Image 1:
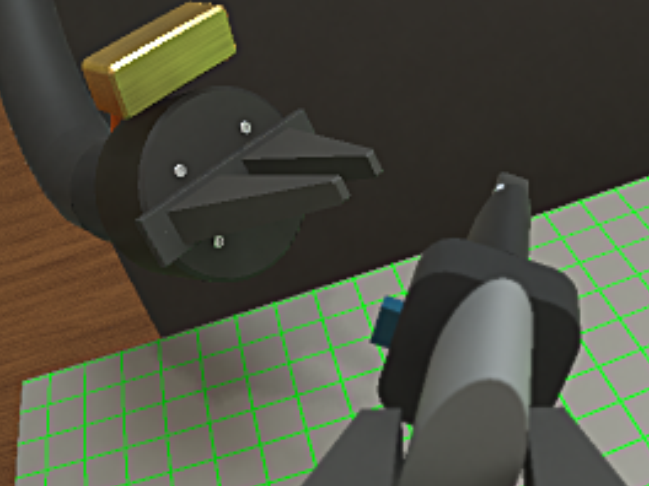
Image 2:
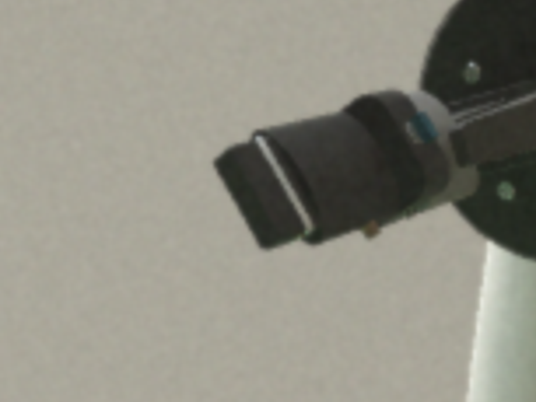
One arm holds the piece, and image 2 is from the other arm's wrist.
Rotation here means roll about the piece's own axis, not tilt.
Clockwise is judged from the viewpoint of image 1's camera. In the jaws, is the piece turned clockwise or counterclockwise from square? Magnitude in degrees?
17.8 degrees clockwise
